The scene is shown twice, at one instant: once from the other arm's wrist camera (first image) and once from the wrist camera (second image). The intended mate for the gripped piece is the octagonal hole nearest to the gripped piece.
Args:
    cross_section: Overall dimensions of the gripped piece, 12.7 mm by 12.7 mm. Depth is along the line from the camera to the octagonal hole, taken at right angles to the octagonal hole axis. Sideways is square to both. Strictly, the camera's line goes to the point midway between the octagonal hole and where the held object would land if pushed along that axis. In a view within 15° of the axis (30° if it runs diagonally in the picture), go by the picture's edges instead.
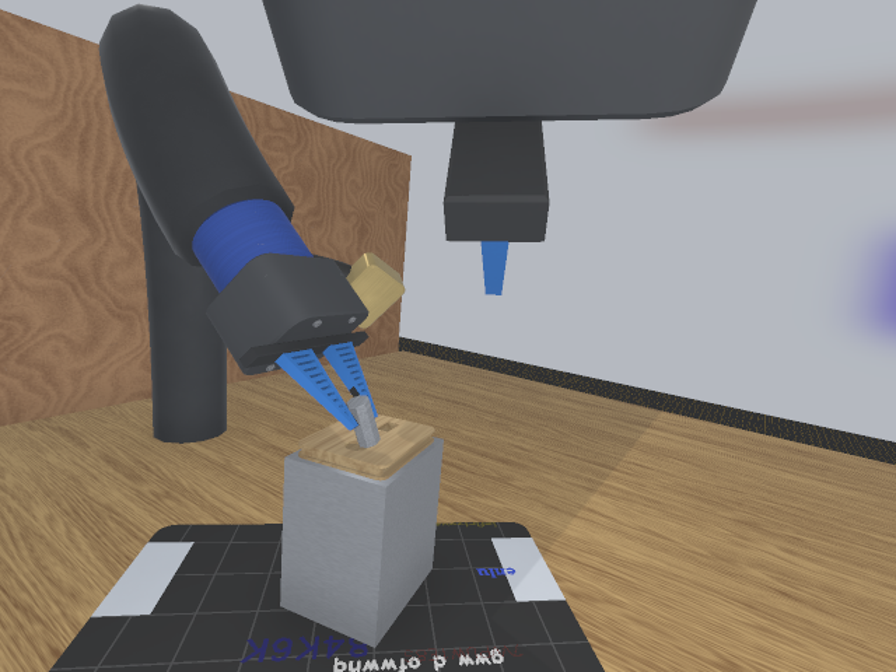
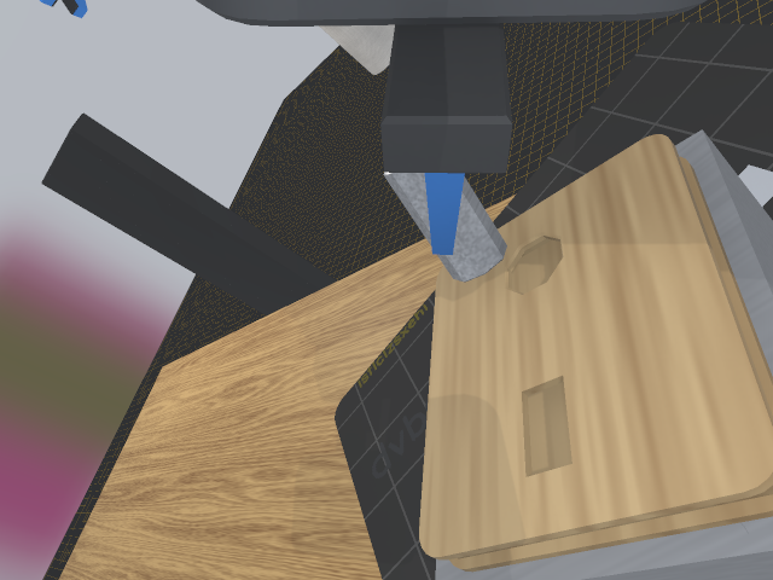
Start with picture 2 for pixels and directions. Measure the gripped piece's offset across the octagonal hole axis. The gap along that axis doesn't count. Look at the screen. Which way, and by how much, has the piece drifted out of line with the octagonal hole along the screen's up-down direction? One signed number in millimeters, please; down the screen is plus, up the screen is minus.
+7.1 mm

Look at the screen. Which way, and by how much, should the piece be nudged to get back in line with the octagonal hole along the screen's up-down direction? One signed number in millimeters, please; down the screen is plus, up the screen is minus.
-7.1 mm

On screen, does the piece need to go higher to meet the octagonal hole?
Yes

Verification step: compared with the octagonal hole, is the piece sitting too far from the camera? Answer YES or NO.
YES

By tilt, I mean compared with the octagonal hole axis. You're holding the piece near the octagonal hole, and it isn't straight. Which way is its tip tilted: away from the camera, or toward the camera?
toward

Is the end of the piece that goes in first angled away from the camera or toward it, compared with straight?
toward

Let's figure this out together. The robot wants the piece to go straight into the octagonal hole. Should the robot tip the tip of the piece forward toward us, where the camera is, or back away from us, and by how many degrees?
Back away from us, 11.8 degrees.

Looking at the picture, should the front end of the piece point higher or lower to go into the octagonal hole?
higher
